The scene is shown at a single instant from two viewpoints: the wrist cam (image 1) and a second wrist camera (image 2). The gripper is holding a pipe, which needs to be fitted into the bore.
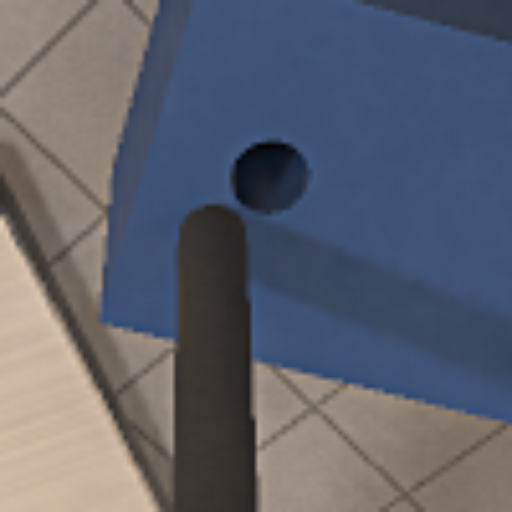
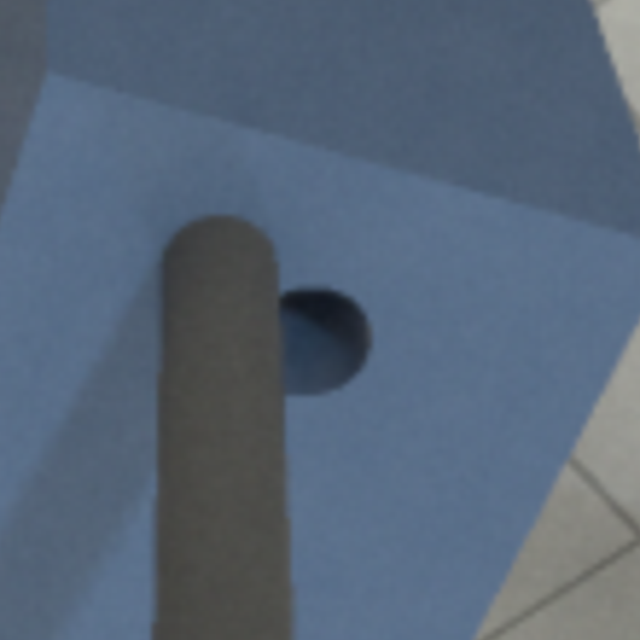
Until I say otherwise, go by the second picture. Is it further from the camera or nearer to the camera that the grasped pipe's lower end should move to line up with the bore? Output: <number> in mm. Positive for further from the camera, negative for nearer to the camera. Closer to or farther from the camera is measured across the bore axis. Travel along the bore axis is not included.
6.2
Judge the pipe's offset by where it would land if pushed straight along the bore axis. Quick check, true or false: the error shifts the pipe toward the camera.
True
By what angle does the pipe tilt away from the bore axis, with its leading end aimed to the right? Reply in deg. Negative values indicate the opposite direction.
2
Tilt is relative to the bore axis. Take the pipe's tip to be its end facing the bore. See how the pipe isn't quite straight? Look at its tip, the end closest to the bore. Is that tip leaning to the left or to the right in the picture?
Right
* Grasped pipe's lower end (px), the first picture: (212, 235)
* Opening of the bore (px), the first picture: (269, 178)
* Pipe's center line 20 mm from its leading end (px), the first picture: (213, 347)
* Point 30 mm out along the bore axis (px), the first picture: (285, 336)
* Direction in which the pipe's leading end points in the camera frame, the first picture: [0.07, -0.65, 0.76]
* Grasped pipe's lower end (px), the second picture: (219, 267)
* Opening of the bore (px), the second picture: (308, 342)
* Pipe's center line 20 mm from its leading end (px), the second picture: (221, 459)
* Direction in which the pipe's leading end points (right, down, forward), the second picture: [0.07, -0.65, 0.76]
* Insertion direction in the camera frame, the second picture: [0.03, -0.66, 0.75]
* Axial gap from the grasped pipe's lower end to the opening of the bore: 0.8 mm
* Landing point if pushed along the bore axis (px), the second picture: (218, 260)
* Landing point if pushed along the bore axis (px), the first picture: (212, 232)
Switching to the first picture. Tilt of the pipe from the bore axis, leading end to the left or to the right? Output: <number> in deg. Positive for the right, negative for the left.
1
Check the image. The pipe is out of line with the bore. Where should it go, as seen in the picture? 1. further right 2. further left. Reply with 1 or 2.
1
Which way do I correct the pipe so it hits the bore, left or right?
right
